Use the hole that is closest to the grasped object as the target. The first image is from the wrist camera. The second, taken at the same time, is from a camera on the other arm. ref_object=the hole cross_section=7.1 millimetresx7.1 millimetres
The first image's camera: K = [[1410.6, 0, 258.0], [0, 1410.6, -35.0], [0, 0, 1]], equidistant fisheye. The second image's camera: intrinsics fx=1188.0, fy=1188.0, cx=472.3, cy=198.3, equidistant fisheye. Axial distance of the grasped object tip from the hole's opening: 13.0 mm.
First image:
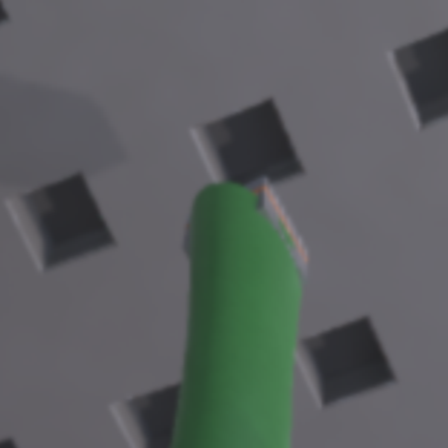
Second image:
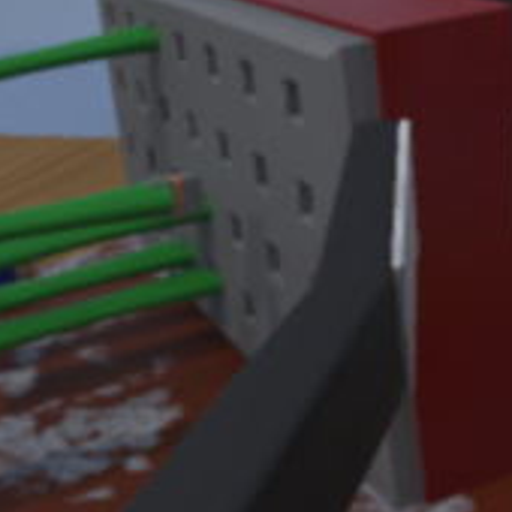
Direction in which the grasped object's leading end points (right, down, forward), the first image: [0.01, -0.14, 0.99]
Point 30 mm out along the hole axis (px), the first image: [224, 299]
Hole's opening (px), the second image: [260, 173]
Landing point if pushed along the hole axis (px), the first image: [255, 168]
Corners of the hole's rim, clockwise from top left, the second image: [251, 151], [264, 159], [269, 195], [256, 186]
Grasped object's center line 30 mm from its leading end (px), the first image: [237, 391]
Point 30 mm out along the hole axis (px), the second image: [109, 210]
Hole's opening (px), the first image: [247, 151]
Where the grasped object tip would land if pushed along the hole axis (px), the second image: [263, 175]
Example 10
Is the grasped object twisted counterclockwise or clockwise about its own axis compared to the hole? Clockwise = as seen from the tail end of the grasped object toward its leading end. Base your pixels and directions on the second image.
Counterclockwise
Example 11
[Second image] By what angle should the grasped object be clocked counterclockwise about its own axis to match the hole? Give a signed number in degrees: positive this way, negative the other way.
-6
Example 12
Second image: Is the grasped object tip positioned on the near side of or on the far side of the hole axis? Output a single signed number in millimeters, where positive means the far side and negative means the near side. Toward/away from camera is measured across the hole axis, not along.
-1.6
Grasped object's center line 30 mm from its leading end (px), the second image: [40, 220]
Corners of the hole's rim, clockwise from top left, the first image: [193, 130], [270, 100], [302, 173], [226, 201]
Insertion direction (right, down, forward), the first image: [0.04, -0.20, 0.98]
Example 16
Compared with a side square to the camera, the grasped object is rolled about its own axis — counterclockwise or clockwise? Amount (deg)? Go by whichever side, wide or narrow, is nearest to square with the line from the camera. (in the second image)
Hard to tell from this view: probably between 22 deg clockwise and 17 deg counterclockwise. I'd look again from closer, or from another side.
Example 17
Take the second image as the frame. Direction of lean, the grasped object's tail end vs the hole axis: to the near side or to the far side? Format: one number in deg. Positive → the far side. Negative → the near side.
1
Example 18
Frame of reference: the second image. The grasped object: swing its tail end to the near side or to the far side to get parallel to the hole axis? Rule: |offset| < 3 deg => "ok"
ok
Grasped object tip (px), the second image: [198, 191]
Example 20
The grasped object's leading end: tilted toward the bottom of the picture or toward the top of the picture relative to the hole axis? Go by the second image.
Down
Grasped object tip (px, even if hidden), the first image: [247, 225]
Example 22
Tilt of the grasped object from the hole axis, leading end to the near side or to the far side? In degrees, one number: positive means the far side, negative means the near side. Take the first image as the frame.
4
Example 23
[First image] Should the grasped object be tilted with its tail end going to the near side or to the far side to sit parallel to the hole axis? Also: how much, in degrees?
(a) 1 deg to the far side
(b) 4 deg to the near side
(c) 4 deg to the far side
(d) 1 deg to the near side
c
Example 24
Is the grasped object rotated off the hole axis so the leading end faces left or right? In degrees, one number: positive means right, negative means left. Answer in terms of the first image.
-1
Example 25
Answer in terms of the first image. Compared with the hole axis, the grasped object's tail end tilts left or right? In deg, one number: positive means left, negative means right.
-1
